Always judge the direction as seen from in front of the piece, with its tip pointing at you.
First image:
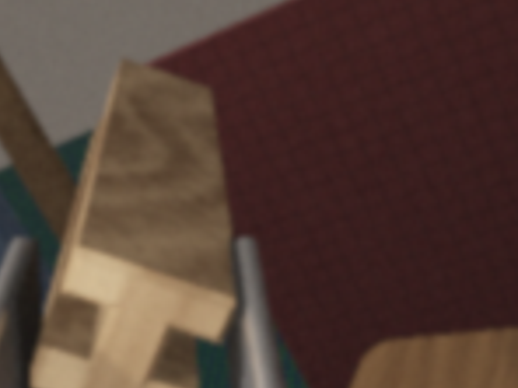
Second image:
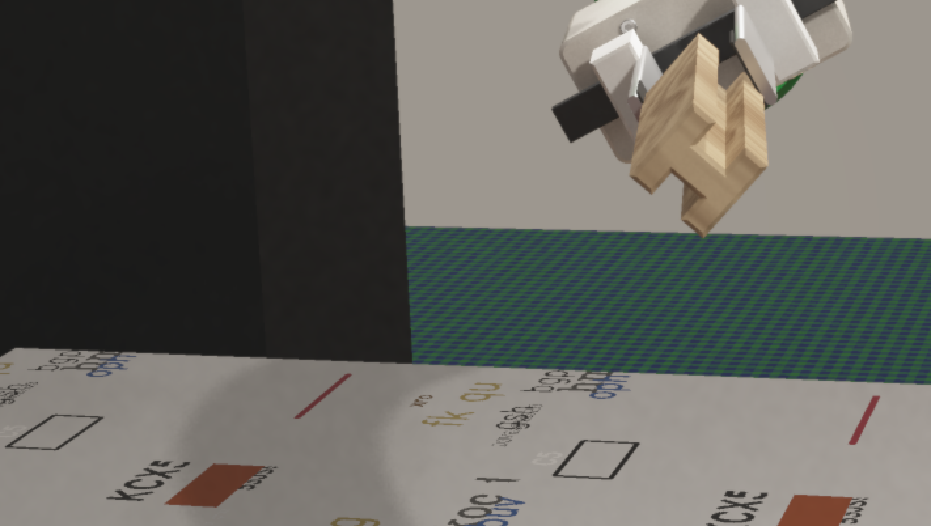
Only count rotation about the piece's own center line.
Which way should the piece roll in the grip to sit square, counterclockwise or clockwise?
Clockwise

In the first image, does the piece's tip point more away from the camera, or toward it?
Away

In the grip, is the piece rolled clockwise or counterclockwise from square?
Counterclockwise

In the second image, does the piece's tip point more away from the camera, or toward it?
Toward
